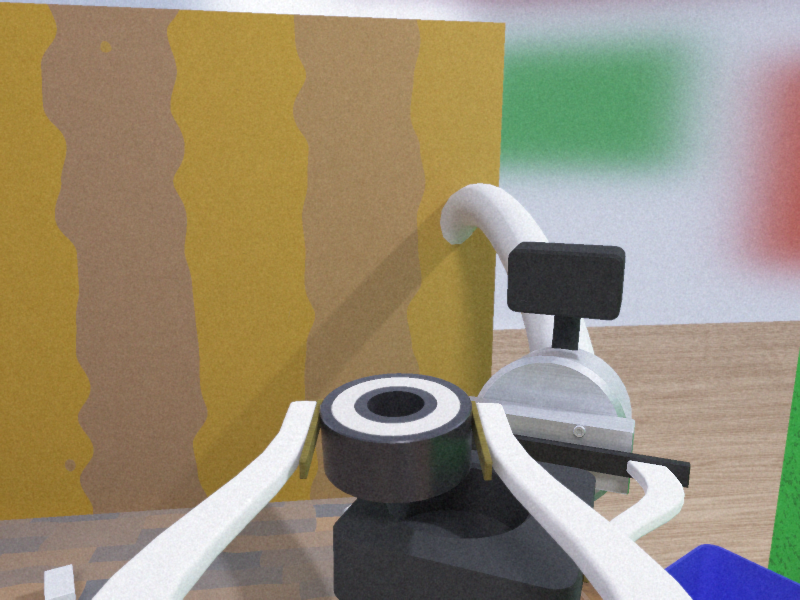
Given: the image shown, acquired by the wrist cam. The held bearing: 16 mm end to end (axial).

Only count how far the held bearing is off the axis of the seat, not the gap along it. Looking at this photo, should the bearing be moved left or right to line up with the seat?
It should be moved right.

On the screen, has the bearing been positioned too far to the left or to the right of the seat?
It has been positioned too far to the left.

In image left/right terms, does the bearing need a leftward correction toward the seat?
No

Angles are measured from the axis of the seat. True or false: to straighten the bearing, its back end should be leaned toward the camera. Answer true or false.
false

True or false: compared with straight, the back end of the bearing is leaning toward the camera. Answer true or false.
true

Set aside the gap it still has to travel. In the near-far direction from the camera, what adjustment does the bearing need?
Move it farther from the camera.

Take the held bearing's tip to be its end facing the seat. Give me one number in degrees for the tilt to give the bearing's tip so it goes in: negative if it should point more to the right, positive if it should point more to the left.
+2°
